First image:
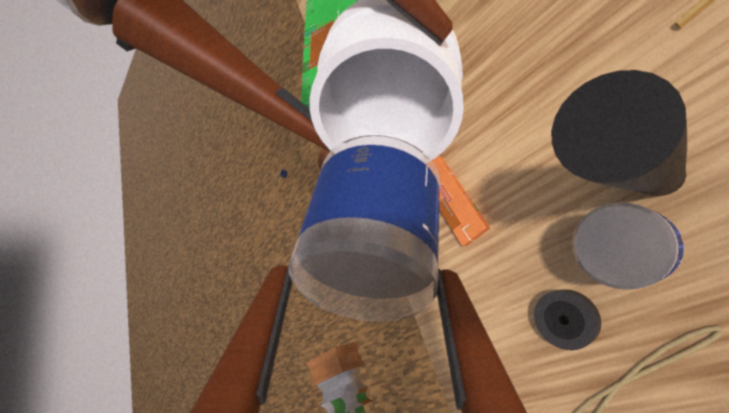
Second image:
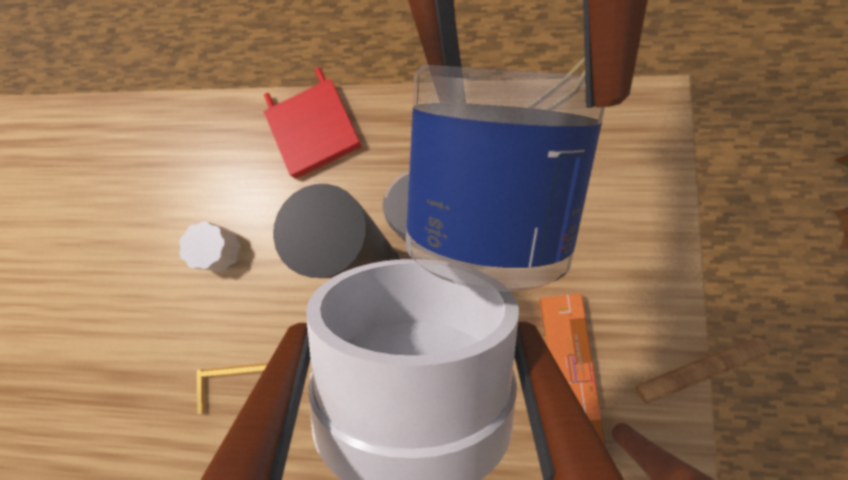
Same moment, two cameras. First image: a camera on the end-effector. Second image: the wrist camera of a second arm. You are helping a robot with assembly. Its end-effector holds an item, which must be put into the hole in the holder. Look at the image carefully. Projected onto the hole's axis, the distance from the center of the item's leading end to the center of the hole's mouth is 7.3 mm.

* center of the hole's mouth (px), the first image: (384, 115)
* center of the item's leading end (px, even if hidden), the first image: (380, 179)
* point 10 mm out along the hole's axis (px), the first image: (383, 132)
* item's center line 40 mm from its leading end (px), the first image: (363, 271)
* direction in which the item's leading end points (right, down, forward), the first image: [0.15, -0.74, 0.65]
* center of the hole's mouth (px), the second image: (413, 300)
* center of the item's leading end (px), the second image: (485, 255)
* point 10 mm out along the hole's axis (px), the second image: (413, 263)
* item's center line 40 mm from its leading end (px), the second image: (506, 101)
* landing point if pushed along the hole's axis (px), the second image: (484, 279)
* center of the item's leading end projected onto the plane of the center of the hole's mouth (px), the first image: (381, 166)

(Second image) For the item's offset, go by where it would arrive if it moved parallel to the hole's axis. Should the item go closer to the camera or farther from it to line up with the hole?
Closer

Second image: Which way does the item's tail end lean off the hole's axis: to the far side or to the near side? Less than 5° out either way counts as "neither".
neither

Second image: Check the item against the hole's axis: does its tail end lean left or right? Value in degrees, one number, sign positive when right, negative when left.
3.2

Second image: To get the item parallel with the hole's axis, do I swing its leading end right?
yes
